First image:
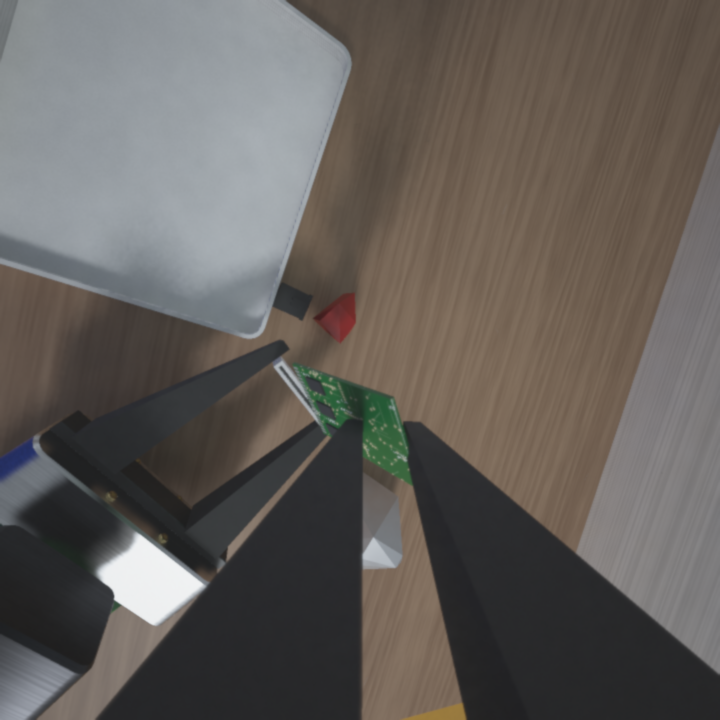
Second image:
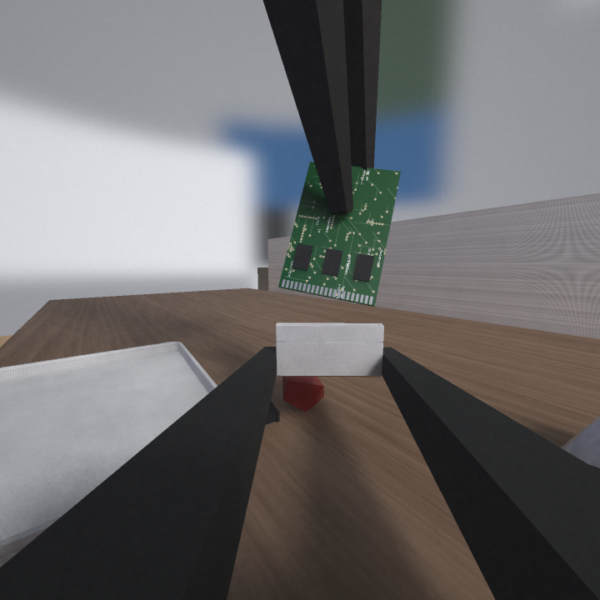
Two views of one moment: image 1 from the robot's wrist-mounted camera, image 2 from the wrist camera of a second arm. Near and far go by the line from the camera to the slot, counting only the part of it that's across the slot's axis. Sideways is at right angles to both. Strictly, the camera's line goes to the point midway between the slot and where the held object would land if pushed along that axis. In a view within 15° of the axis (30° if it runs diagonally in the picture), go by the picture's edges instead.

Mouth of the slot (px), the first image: (304, 398)
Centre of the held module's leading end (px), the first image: (309, 399)
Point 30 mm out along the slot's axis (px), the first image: (314, 417)
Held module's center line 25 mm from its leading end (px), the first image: (339, 414)
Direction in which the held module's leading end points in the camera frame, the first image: [-0.67, -0.17, 0.73]
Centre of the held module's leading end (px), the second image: (325, 296)
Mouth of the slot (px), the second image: (329, 324)
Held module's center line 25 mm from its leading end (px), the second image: (336, 244)
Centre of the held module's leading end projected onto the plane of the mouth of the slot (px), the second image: (324, 323)
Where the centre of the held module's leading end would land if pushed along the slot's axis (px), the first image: (306, 392)

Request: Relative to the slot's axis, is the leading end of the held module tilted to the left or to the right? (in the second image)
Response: Left

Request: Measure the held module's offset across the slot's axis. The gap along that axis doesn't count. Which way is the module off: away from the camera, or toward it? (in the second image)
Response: away

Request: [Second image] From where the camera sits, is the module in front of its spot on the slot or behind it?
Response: behind

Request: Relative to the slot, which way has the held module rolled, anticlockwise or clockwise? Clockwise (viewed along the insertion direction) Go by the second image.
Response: Clockwise

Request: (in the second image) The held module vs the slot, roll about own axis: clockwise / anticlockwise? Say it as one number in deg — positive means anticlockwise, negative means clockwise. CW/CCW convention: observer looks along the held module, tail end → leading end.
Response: -10

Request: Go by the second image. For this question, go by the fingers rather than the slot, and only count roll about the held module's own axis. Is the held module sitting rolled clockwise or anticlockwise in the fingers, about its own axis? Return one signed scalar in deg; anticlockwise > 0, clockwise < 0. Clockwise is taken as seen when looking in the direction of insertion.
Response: 25

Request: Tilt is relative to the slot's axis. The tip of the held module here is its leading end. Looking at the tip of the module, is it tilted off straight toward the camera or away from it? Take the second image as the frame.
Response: Toward

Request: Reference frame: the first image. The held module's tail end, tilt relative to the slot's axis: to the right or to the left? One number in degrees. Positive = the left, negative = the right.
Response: -20

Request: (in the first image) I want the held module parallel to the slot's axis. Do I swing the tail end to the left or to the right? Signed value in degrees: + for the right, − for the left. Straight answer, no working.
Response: -20

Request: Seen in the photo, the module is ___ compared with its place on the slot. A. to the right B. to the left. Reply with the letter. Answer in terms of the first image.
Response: A

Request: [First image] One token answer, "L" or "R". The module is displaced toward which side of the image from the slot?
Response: R
